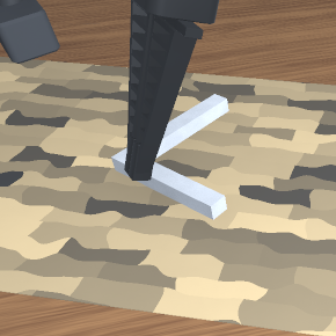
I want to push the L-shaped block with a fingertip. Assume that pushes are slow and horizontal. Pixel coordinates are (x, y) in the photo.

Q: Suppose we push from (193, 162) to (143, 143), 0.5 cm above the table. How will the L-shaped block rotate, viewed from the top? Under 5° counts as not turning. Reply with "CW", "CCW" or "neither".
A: neither

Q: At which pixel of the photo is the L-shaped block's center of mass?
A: (174, 154)

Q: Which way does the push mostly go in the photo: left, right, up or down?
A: left
